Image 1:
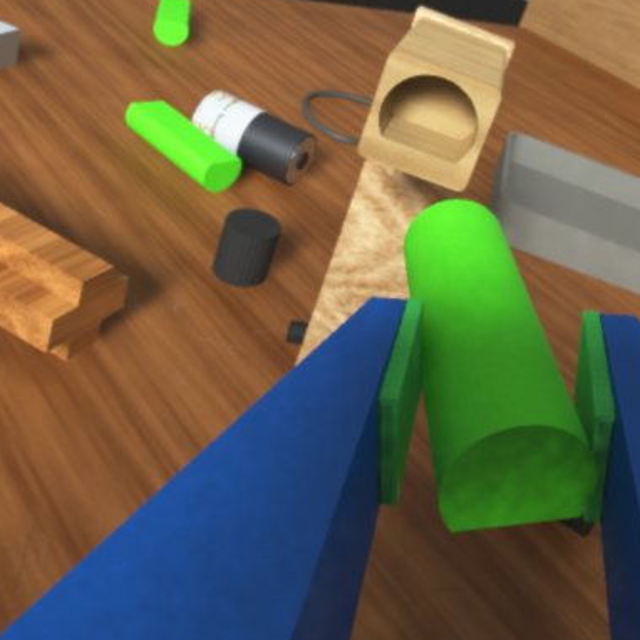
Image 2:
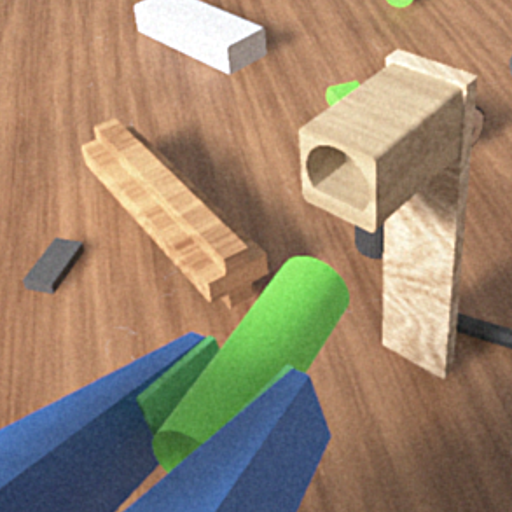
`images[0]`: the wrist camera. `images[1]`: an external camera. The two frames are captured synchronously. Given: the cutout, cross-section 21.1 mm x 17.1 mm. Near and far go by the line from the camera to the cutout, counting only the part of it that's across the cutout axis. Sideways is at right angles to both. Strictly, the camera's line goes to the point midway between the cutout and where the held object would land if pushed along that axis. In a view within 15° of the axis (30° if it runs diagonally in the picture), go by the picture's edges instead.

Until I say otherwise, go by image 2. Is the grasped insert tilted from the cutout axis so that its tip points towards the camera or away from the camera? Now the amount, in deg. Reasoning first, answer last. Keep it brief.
If it were straight, the grasped insert would be seen about 58° from end-on
It's seen about 49° from end-on
Its tail end leans 58 - 49 = 9° towards the camera, so its tip points away from the camera
Answer: 9 deg away
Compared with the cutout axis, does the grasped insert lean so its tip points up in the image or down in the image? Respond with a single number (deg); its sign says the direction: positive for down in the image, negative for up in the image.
-9
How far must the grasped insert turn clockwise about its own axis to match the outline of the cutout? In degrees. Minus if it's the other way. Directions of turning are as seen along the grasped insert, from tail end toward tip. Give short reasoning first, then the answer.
Across its tip, its midline runs from (283, 285) to (348, 289)
Matched to the cutout, that would run from (281, 276) to (349, 298)
So it's rolled about 18° counterclockwise
Answer: 18
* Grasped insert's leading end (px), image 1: (453, 245)
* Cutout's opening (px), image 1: (428, 123)
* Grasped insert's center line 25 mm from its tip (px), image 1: (476, 327)
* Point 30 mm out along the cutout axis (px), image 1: (405, 177)
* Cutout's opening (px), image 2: (337, 180)
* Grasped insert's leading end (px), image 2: (314, 287)
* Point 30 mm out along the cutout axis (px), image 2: (260, 242)
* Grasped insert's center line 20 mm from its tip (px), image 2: (276, 342)
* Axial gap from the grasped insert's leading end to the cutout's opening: 25.3 mm
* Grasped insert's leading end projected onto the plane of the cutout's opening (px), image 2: (375, 232)
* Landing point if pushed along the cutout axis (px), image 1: (465, 190)
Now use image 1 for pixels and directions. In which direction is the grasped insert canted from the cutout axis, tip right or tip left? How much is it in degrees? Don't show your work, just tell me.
13 deg left
